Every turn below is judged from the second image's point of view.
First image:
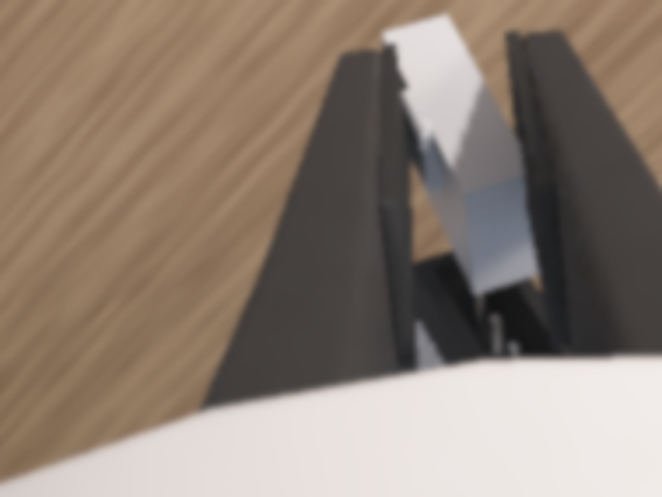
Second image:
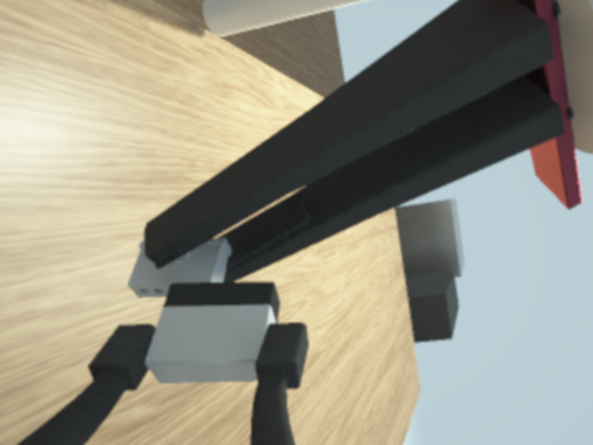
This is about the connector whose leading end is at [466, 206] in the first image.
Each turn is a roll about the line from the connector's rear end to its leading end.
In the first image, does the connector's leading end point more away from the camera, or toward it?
Away
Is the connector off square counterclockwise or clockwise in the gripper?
Clockwise
